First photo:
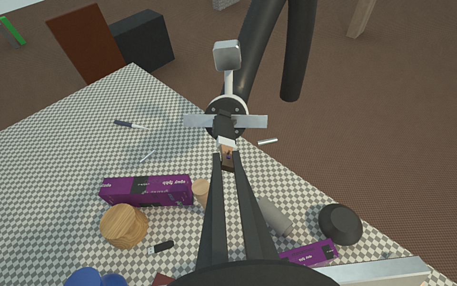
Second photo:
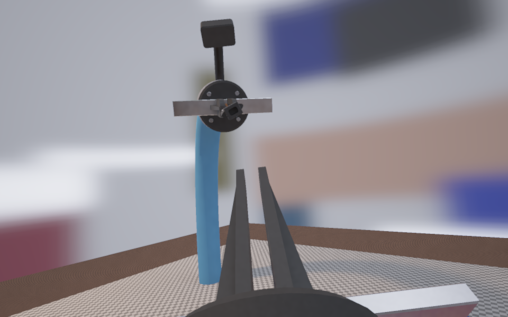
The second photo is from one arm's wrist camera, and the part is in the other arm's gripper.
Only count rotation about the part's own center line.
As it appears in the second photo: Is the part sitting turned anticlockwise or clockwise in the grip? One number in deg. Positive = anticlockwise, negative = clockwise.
26
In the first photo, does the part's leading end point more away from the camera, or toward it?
Away
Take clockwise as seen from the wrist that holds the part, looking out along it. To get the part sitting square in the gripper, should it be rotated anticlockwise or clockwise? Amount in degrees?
26° anticlockwise
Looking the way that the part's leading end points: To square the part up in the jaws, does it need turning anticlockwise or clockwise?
Anticlockwise
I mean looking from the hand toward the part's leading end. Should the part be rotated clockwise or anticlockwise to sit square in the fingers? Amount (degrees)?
26° anticlockwise
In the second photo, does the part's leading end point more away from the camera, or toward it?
Toward
